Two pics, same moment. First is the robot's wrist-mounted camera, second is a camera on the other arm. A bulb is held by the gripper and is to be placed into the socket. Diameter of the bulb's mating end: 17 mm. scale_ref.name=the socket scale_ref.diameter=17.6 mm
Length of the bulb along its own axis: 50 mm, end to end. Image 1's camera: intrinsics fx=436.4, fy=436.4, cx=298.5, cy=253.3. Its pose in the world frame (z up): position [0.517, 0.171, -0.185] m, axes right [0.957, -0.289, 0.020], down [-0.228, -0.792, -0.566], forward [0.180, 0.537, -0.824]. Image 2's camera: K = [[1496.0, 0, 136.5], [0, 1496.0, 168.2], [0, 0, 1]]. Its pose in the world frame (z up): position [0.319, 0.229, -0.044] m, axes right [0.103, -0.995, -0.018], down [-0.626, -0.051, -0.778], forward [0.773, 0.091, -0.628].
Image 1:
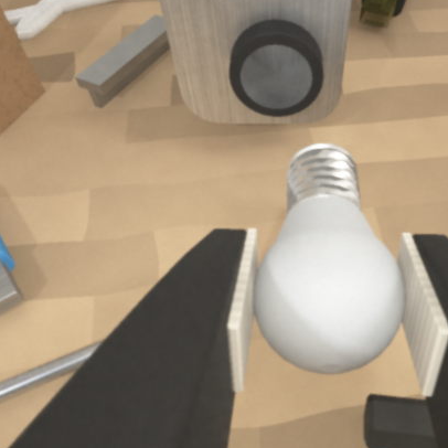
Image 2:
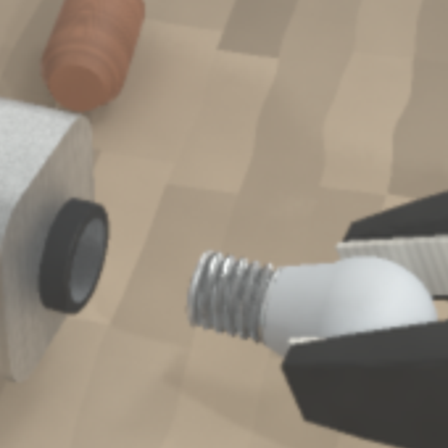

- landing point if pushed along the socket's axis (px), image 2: (110, 264)
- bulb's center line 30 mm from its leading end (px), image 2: (338, 322)
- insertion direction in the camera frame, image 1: [-0.02, -0.82, 0.57]

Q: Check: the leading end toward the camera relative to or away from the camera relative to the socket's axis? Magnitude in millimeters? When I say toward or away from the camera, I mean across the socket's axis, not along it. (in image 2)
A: away, 15.2 mm
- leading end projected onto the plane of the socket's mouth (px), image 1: (318, 114)
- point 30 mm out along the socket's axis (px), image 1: (274, 165)
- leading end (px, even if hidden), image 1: (321, 168)
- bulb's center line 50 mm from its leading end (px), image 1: (331, 368)
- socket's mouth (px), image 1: (276, 79)
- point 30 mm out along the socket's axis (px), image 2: (227, 296)
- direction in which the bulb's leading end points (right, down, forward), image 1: [0.00, -0.81, 0.58]
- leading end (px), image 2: (199, 287)

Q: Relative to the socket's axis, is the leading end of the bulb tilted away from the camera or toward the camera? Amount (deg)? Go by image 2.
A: away, 1°
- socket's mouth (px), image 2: (87, 259)
